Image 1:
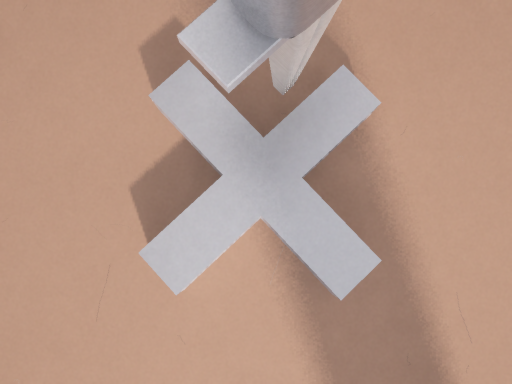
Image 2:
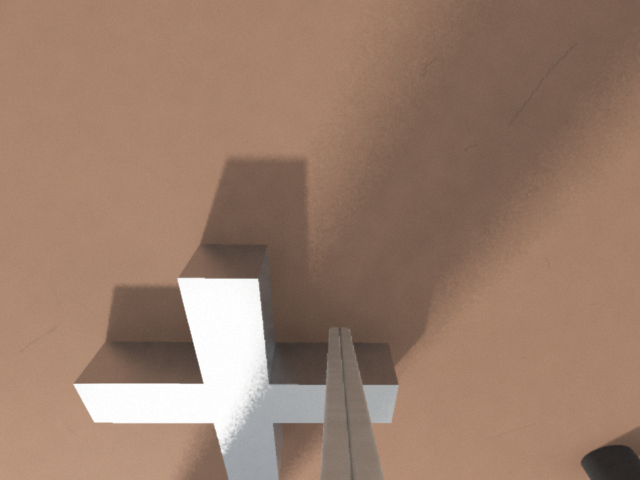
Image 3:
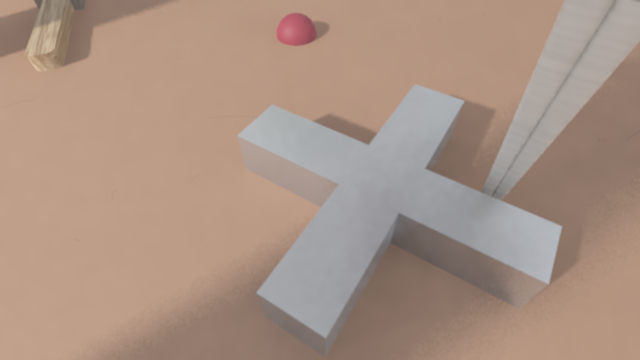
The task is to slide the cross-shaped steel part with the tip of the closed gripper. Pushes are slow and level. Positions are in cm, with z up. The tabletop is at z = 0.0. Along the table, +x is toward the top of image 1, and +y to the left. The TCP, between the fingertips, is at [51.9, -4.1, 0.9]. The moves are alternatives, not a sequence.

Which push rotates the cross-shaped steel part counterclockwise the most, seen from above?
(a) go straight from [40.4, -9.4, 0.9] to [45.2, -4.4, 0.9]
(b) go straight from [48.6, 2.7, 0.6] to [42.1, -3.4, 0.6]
(b)

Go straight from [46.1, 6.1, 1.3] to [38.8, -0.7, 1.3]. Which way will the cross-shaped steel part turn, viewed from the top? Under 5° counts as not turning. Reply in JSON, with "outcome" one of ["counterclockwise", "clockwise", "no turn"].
{"outcome": "counterclockwise"}

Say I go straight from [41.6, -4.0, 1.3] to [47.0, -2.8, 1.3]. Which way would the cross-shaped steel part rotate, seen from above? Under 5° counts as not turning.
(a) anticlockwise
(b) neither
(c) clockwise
b
